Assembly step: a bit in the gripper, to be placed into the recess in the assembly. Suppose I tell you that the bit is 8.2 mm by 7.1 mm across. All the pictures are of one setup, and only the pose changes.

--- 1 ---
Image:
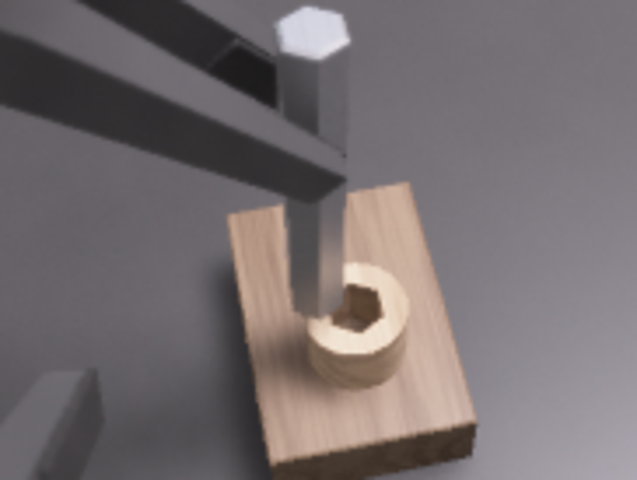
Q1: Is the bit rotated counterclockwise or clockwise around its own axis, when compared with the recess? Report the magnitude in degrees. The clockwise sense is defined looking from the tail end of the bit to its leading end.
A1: 0°
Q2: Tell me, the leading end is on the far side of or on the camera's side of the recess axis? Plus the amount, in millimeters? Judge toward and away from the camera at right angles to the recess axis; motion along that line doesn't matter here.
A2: far side, 1 mm
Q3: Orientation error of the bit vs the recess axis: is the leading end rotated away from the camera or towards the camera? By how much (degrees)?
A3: towards, 2°
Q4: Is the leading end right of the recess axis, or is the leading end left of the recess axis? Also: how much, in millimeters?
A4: left, 5 mm
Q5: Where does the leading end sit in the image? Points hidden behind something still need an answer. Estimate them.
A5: [315, 297]
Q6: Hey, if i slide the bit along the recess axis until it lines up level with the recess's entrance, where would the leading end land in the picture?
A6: [316, 302]

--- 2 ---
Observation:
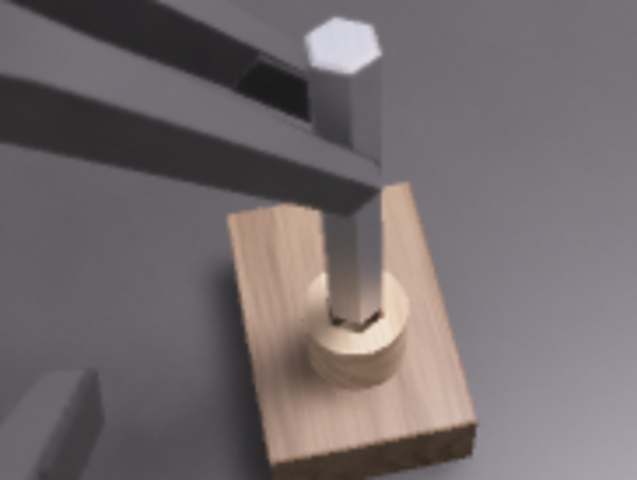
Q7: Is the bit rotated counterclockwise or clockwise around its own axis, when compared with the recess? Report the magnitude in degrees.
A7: 0°
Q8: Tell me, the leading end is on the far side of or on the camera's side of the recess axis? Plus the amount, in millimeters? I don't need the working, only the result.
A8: 0 mm
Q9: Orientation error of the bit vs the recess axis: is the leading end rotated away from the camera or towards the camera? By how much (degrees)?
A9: 0°
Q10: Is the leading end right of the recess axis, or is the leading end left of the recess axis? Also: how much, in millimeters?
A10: 0 mm
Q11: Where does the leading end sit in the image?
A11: [354, 300]
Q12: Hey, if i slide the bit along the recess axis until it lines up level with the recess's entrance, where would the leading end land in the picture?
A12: [355, 307]

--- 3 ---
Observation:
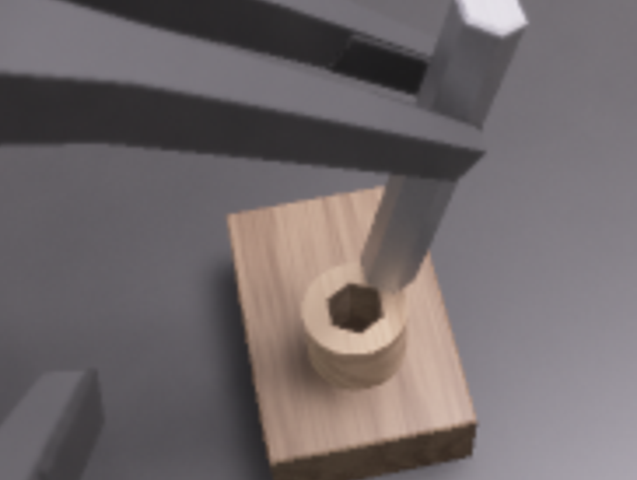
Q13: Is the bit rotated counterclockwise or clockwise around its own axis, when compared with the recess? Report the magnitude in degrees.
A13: 0°
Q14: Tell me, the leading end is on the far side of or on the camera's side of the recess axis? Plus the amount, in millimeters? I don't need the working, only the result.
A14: far side, 4 mm
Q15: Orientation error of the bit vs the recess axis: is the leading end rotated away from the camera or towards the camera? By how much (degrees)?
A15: towards, 2°
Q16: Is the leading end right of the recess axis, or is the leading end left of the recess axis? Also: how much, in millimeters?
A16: right, 5 mm
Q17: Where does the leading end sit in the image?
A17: [386, 271]
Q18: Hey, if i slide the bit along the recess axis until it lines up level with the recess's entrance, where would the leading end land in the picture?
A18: [386, 283]

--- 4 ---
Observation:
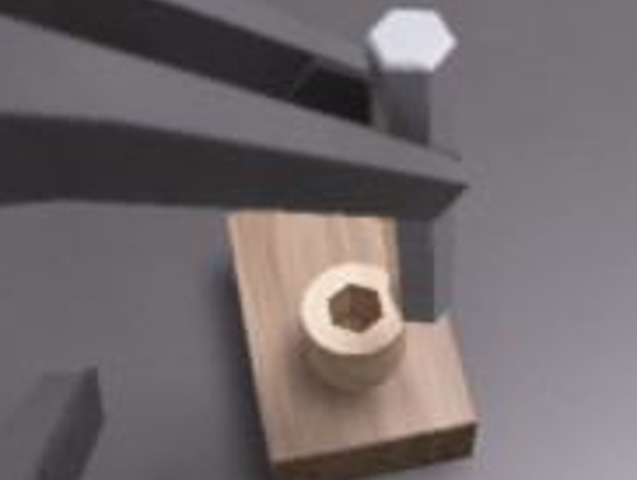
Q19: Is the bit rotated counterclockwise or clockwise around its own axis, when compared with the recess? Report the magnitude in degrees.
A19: counterclockwise, 11°
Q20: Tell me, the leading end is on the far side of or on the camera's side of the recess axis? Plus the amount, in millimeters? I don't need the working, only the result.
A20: camera's side, 5 mm
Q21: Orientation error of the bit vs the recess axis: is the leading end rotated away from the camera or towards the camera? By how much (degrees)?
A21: away, 3°
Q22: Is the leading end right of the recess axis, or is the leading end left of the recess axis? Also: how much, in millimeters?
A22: right, 9 mm
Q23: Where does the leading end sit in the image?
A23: [421, 300]
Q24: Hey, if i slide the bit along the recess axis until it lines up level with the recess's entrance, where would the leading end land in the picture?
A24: [419, 341]

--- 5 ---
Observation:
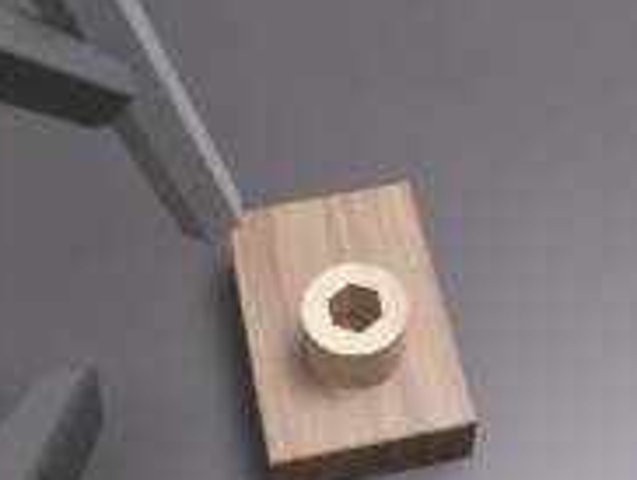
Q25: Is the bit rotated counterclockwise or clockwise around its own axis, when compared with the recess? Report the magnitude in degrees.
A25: clockwise, 5°
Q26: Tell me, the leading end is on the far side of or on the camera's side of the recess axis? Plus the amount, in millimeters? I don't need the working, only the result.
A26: 0 mm
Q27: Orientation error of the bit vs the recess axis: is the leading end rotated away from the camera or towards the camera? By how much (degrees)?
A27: away, 5°
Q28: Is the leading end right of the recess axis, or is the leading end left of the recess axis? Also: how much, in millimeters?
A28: left, 16 mm
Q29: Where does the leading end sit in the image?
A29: [213, 217]
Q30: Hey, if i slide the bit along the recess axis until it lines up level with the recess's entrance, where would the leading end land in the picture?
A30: [238, 325]

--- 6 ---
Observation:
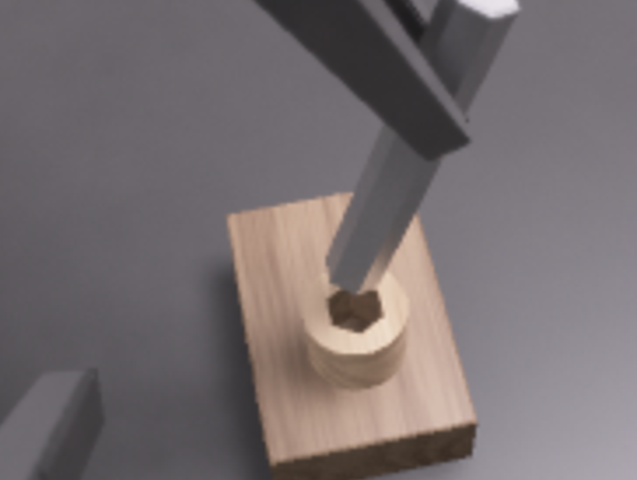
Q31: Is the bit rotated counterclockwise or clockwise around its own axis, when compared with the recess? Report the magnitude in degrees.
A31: clockwise, 2°
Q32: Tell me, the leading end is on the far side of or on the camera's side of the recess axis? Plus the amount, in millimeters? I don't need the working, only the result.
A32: far side, 2 mm
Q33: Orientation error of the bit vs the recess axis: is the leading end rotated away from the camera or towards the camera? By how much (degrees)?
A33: towards, 5°
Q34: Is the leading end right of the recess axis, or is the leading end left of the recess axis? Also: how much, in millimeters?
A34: 0 mm
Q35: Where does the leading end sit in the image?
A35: [351, 273]
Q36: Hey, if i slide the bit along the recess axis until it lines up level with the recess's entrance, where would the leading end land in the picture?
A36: [352, 293]
